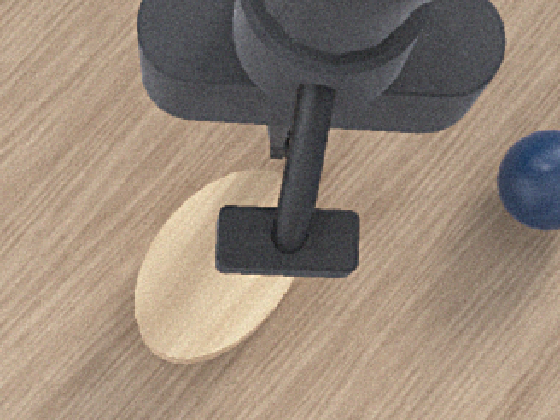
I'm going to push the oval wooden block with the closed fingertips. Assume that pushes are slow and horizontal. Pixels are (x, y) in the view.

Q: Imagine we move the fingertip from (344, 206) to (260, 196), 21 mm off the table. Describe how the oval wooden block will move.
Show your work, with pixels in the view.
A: In the view, it goes mostly left.
The center of mass is at (220, 267).
The push's line passes above the center of mass.
Pushing left, above the center of mass, turns it counterclockwise.
Answer: It slides, and turns counterclockwise by about 20° (seen from above).
